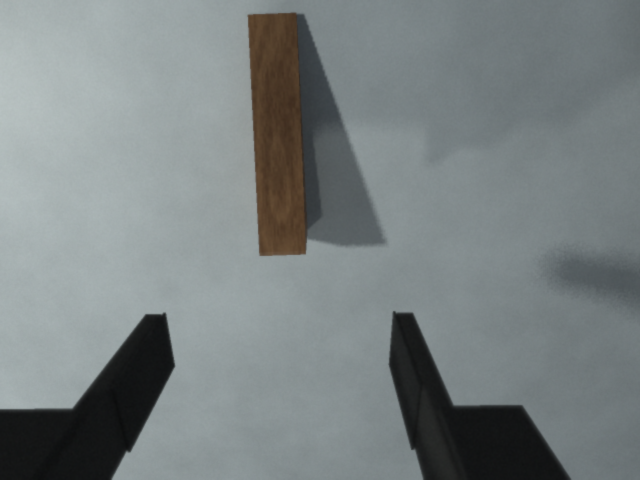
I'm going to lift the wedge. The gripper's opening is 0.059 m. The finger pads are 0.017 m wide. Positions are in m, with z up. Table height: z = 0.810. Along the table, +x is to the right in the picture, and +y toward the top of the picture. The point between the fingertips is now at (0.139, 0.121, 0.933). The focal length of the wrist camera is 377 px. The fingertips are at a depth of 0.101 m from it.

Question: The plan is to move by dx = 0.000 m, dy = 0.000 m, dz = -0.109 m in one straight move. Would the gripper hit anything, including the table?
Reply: No.

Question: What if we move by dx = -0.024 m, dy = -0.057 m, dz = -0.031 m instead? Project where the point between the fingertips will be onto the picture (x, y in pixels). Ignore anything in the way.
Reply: (233, 411)

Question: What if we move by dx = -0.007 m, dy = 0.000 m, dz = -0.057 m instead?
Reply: (276, 254)
